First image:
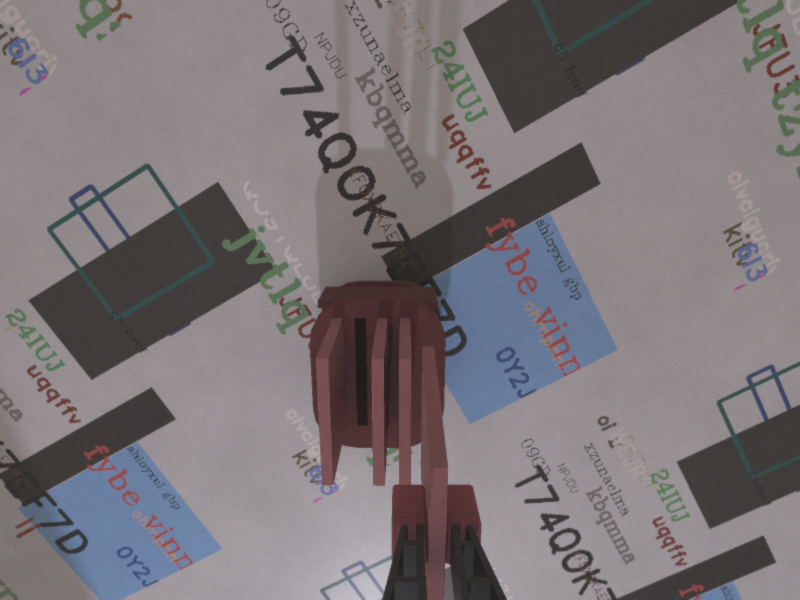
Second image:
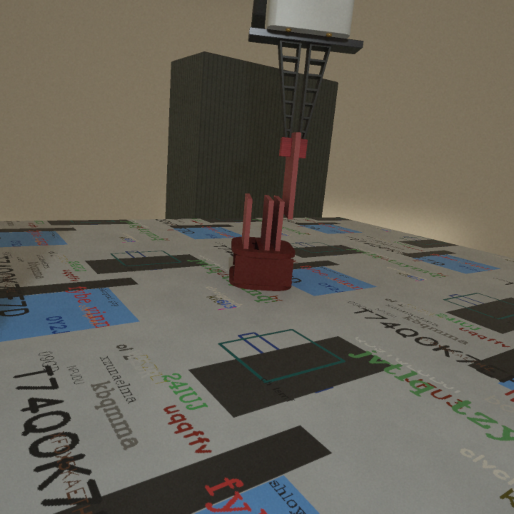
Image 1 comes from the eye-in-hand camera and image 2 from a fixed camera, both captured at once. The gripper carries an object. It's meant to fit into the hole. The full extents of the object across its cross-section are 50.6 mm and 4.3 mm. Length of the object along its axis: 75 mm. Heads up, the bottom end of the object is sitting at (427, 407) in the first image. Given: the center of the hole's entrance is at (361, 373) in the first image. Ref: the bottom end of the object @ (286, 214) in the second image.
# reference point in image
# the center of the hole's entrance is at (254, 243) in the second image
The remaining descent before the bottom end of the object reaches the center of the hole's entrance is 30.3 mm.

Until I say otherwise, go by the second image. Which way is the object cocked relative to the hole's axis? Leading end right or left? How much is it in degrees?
Right, 0.4°
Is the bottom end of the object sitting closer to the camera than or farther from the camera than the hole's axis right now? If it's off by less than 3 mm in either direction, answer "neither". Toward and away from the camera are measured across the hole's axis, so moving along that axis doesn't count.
neither
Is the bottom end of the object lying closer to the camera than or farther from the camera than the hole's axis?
Farther
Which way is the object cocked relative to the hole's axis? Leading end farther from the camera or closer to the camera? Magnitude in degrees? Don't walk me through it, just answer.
Farther, 1.4°
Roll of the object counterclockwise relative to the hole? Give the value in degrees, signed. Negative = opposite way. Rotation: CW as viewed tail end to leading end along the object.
0.0
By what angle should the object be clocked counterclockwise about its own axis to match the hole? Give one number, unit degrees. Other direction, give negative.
0.0
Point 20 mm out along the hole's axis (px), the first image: (357, 393)
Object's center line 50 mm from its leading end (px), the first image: (432, 491)
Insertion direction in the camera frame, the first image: [0.01, -0.27, 0.96]
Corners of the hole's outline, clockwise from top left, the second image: (250, 238), (255, 238), (259, 249), (253, 249)
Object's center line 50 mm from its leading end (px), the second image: (291, 161)
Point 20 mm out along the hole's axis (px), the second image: (256, 223)
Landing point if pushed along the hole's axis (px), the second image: (283, 245)
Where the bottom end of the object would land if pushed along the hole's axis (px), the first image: (424, 375)
